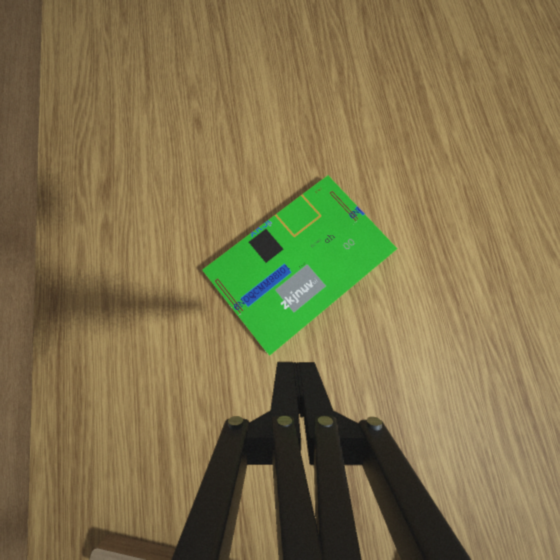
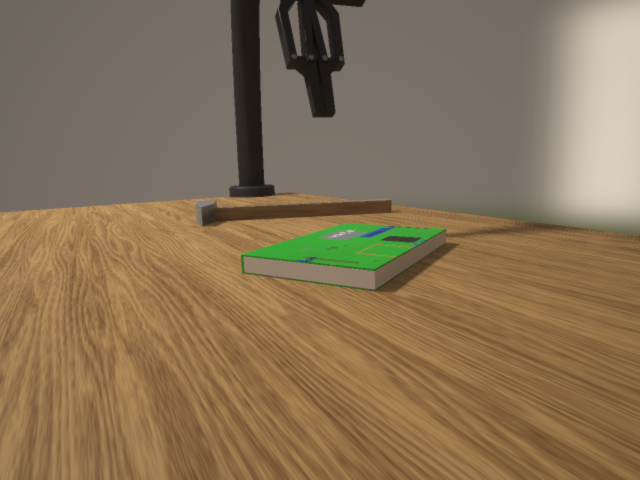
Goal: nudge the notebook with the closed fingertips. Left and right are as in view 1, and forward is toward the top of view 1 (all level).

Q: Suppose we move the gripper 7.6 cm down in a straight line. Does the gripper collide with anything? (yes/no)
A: no
